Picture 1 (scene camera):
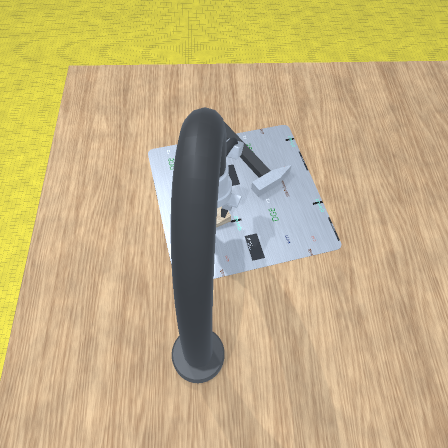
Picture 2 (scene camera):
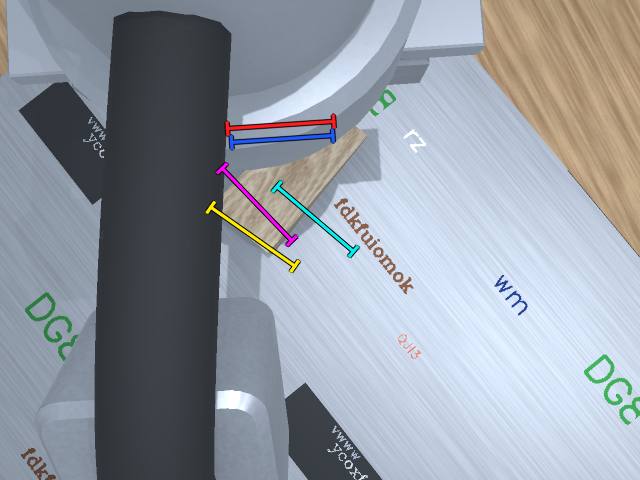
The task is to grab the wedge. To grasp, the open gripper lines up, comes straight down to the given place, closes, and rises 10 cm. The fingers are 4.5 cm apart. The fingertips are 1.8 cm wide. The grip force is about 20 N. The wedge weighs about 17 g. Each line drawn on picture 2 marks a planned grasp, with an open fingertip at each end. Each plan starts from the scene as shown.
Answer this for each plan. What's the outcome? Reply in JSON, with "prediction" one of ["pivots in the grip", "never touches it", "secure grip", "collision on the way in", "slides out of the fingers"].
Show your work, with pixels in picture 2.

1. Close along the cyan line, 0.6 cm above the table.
Open fingertips: (277, 186) and (353, 251)
Way in: a finger hits the wedge at (261, 197).
Answer: {"prediction": "collision on the way in"}

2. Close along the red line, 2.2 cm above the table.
Open fingertips: (227, 128) and (333, 121)
Way in: clear.
Between the pads: nothing. They close 0.9 cm short of it.
Answer: {"prediction": "never touches it"}
